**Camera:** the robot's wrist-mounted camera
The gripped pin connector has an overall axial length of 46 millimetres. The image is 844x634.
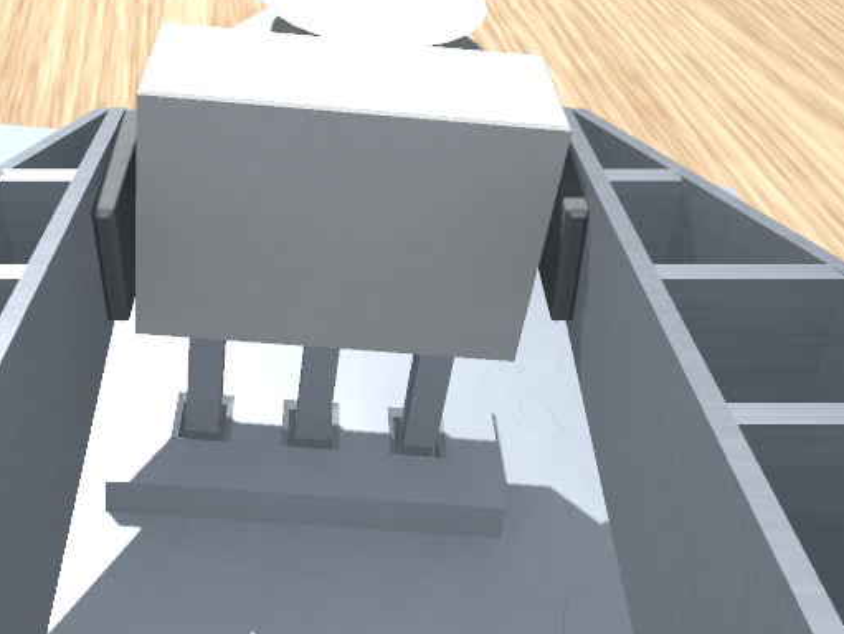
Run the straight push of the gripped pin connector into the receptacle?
Yes. It's lined up and straight, so slide it straight in.
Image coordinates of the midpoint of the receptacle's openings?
(310, 424)
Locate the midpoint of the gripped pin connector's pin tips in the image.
(311, 425)
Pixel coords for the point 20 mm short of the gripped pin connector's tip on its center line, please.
(328, 289)
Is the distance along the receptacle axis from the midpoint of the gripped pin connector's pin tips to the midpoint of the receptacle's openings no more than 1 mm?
Yes
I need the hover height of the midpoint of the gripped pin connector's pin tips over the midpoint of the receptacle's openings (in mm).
0.2
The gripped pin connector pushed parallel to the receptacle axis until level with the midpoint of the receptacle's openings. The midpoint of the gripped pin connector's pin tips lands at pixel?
(311, 427)
